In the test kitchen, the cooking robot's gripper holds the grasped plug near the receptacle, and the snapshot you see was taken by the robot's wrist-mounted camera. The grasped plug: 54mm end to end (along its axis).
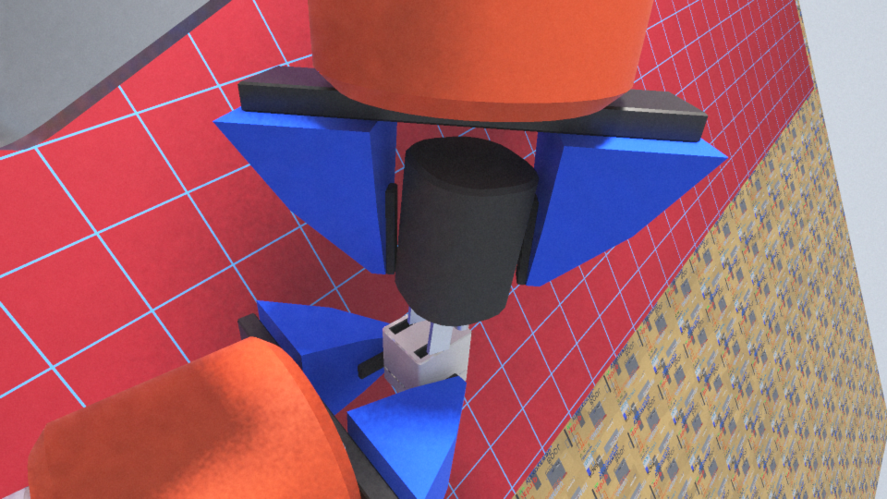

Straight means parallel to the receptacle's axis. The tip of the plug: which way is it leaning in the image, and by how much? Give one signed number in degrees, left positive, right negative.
4°

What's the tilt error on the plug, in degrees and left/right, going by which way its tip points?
4° left

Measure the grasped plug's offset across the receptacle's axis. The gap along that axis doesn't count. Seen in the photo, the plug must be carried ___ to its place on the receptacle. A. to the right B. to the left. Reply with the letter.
B

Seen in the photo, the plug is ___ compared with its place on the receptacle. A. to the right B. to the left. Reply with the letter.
A

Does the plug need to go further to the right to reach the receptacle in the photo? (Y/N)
N

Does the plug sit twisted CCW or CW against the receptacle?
It sits twisted 13° CW.

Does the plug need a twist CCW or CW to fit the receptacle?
It needs a 13° twist CCW.

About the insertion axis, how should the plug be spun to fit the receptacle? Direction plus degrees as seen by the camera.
CCW 13°

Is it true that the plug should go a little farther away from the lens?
Yes

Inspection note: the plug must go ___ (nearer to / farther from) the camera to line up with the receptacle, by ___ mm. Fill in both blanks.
Farther from, 9.5 mm
